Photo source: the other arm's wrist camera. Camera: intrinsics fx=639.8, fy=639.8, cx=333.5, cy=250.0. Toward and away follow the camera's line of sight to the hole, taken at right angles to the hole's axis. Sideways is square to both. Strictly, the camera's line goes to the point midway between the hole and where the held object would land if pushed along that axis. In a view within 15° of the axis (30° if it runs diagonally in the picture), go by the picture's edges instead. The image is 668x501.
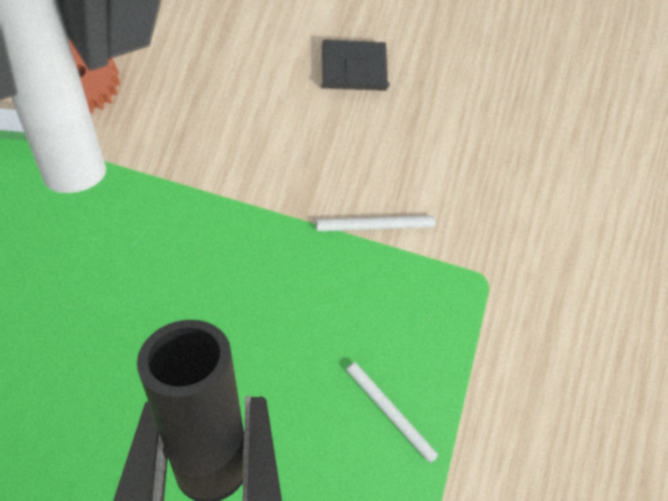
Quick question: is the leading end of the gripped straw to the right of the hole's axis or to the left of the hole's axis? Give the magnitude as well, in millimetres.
6.1 mm left
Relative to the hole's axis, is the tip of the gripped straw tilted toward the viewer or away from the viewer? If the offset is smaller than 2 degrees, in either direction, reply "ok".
ok
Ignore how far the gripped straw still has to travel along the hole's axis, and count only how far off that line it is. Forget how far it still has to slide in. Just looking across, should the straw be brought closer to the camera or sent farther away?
closer
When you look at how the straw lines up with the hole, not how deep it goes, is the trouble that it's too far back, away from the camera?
Yes
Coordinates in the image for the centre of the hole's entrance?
(184, 356)
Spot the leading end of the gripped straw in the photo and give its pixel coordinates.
(74, 173)
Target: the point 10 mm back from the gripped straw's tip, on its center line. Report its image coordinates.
(48, 94)
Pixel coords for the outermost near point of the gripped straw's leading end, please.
(79, 191)
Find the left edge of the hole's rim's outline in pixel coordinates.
(148, 367)
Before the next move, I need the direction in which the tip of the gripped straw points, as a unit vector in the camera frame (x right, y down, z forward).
[-0.02, 0.70, 0.71]
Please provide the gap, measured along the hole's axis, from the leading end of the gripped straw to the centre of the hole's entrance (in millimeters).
26.4
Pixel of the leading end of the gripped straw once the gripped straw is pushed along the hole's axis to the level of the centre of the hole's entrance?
(125, 320)
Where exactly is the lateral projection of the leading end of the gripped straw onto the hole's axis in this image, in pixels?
(147, 209)
